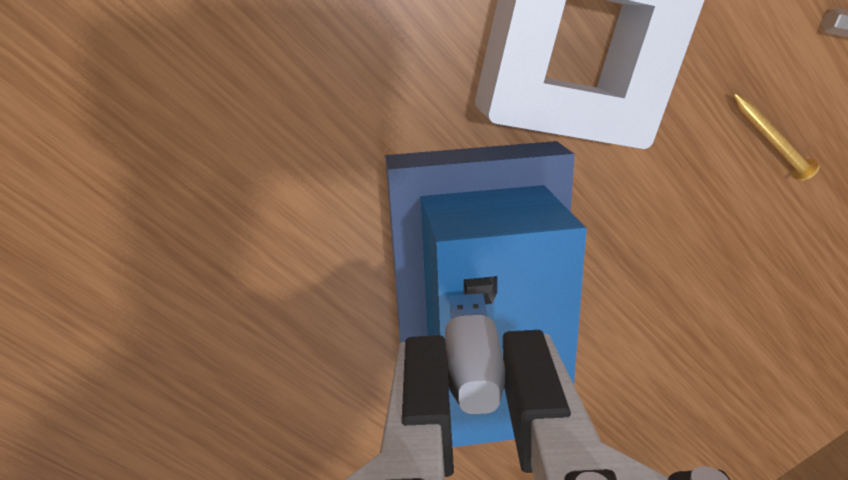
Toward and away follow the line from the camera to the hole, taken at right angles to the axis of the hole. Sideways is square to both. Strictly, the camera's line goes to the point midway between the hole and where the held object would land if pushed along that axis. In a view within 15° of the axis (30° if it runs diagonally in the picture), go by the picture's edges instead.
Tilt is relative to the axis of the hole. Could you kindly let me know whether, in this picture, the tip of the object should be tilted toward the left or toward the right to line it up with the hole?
The tip should be tilted toward the left.
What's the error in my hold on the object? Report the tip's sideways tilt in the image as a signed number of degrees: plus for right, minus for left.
7°
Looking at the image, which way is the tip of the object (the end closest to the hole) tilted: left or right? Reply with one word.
right
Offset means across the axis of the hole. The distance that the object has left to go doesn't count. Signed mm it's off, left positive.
4.5 mm
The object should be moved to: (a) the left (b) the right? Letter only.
b
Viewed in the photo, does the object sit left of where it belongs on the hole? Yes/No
Yes
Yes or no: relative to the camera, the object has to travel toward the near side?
Yes
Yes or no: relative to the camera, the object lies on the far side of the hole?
Yes
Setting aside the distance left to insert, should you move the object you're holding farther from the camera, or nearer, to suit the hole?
Nearer
